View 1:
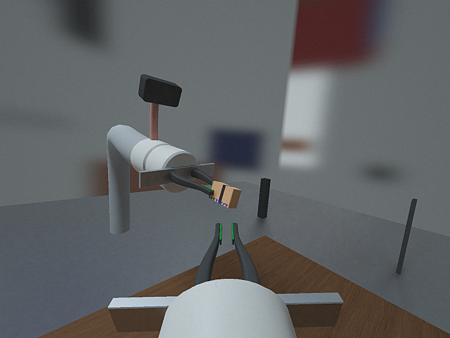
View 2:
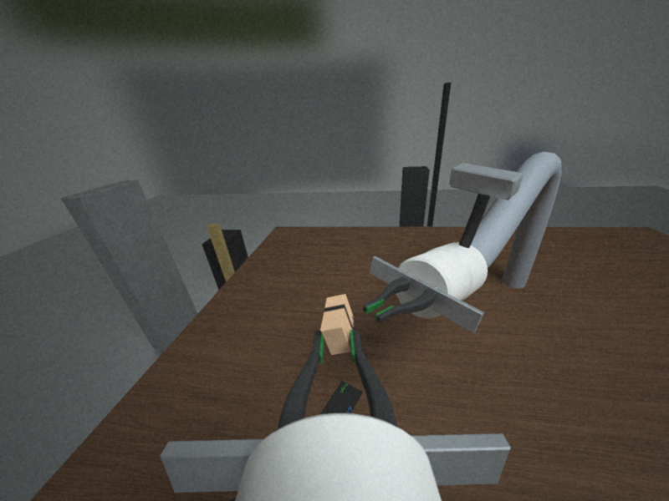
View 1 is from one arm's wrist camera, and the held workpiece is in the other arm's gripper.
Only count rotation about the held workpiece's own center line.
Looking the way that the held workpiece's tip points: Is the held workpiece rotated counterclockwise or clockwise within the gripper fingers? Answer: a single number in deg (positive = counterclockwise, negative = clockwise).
17
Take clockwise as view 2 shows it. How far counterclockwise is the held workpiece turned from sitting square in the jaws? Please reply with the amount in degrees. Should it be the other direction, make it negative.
17
